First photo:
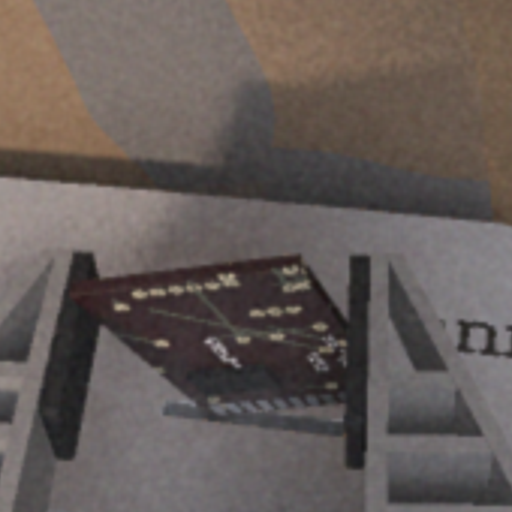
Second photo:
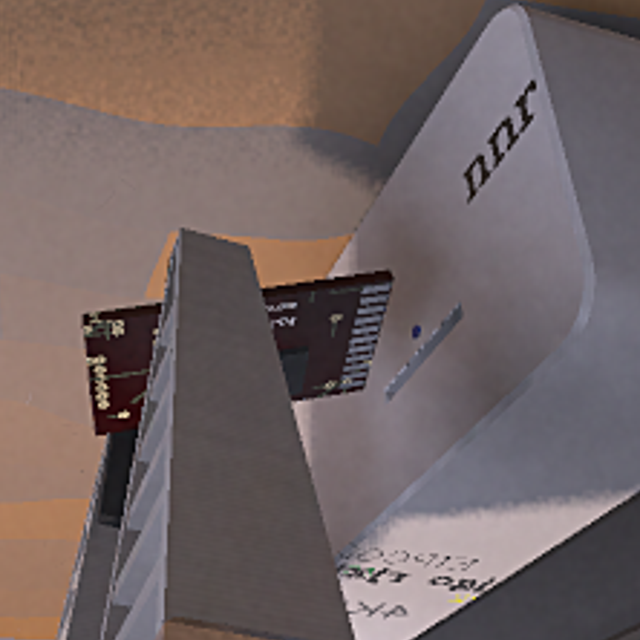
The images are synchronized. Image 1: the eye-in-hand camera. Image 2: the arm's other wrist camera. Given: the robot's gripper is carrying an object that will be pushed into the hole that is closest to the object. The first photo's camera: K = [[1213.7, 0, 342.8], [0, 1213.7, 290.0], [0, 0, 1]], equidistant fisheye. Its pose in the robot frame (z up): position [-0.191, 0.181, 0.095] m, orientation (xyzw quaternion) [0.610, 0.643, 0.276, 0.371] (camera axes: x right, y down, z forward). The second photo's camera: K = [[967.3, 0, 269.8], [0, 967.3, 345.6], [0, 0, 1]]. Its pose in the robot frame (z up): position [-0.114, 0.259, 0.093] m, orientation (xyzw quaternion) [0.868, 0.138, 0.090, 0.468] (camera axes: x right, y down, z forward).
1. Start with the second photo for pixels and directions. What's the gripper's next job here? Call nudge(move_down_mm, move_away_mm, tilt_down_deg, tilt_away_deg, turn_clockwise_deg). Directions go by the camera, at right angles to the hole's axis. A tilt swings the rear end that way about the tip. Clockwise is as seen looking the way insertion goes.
nudge(2.0, 7.3, -18, -3, 6)
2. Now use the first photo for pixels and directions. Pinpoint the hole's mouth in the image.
[253, 418]
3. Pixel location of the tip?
[300, 402]
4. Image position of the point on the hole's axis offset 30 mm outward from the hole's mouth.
[230, 282]
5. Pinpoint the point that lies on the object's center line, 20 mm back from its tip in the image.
[244, 343]
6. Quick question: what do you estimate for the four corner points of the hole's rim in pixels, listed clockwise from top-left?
[165, 400], [345, 421], [343, 436], [162, 414]
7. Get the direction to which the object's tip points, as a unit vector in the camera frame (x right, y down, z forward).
[0.27, 0.39, 0.88]
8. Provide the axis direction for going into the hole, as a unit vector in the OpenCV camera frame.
[0.02, 0.58, 0.81]
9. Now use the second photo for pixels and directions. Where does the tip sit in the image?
[376, 333]
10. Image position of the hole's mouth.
[420, 356]
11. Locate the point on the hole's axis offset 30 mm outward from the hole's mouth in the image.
[217, 322]
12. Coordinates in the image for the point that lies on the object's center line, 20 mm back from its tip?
[229, 357]
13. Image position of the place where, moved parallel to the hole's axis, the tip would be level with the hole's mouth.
[446, 345]
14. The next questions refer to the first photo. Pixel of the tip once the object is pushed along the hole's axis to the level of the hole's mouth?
[304, 442]
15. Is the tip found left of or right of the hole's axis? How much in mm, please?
6.1 mm right
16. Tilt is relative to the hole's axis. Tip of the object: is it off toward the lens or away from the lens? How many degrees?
Away from the lens, 9°
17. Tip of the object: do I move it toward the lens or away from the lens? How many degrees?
Toward the lens, 9°
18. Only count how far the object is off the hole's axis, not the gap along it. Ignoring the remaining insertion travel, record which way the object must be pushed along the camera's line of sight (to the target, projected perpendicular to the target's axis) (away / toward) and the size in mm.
Away, 4.6 mm
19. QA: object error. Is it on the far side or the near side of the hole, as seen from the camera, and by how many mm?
Near side, 4.6 mm
